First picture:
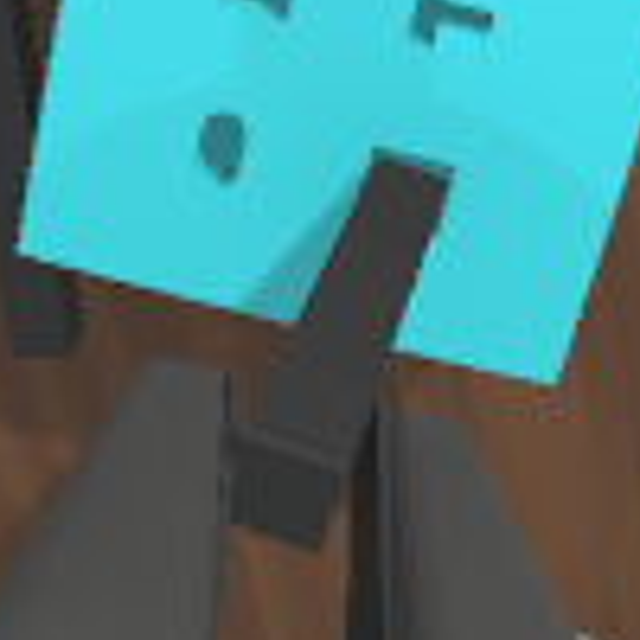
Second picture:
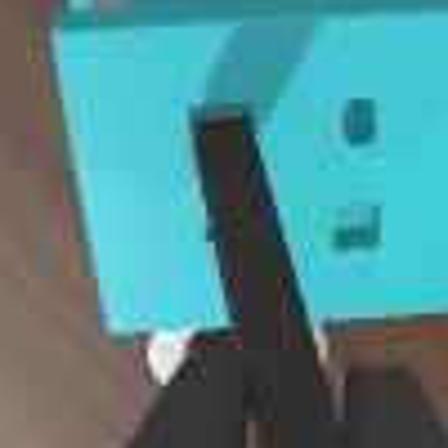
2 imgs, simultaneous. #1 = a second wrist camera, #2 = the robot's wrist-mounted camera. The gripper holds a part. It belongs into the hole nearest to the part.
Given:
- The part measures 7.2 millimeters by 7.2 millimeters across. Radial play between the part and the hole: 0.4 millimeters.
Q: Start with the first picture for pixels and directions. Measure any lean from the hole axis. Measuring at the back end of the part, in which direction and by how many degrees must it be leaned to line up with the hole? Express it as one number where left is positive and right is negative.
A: -7°
